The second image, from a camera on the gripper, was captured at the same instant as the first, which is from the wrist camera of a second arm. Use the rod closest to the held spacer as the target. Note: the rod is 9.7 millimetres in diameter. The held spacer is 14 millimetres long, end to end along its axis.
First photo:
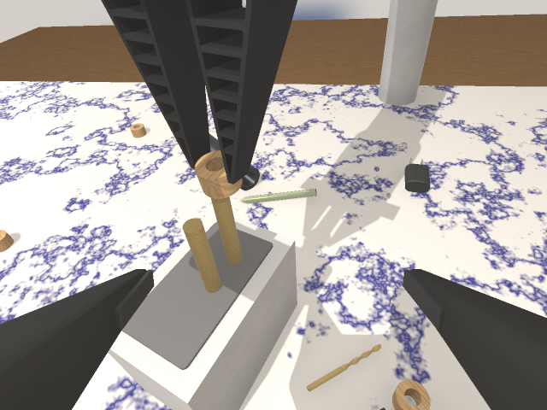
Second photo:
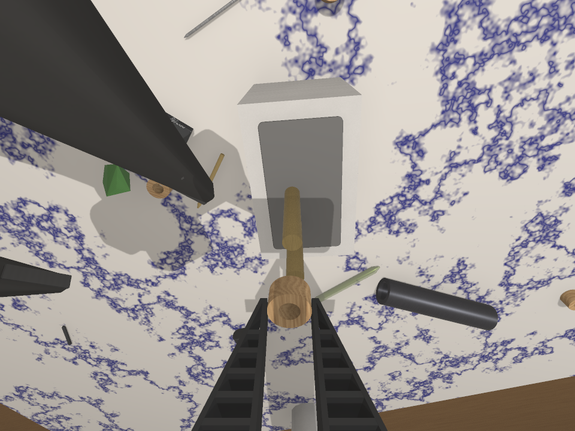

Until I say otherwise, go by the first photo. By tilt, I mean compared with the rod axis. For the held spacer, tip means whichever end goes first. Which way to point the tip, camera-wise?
Toward the camera.
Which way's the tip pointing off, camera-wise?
Away from the camera.
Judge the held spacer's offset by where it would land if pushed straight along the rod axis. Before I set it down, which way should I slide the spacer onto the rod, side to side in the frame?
Left
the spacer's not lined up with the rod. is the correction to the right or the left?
to the left
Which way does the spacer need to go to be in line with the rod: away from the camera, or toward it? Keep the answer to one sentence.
It needs to go away from the camera.
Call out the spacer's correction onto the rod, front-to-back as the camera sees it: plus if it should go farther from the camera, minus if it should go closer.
+1.3 mm
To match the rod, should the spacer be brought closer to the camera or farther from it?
Farther
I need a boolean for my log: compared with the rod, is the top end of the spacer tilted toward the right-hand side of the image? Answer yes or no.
no
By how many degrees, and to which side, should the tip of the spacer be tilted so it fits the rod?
4° to the left
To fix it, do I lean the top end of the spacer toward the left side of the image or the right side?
Right side
